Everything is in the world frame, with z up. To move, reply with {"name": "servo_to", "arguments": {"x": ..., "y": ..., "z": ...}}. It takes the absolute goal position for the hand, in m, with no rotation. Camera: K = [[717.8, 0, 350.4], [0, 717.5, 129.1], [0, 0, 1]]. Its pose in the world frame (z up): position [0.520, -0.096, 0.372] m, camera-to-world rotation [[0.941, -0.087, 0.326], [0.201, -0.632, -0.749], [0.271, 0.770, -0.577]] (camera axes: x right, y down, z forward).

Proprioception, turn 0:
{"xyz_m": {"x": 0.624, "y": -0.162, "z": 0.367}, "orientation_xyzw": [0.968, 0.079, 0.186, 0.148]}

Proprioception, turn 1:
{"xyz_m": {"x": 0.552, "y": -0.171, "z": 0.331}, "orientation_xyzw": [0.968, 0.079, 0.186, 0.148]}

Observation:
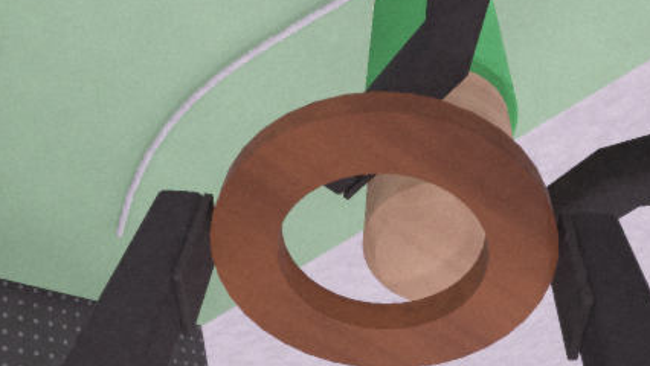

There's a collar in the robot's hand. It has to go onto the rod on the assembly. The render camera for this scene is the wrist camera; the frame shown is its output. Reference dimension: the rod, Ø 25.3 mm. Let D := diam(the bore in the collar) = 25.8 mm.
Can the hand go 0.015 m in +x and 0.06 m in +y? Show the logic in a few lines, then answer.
Now at {"x": 0.552, "y": -0.171, "z": 0.331}
Move by {"x": 0.015, "y": 0.060, "z": 0.000}
x: 0.552 + 0.015 = 0.567
y: -0.171 + 0.060 = -0.111
z: 0.331 + 0.000 = 0.331
=> {"name": "servo_to", "arguments": {"x": 0.567, "y": -0.111, "z": 0.331}}
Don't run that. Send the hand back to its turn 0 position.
{"name": "servo_to", "arguments": {"x": 0.624, "y": -0.162, "z": 0.367}}
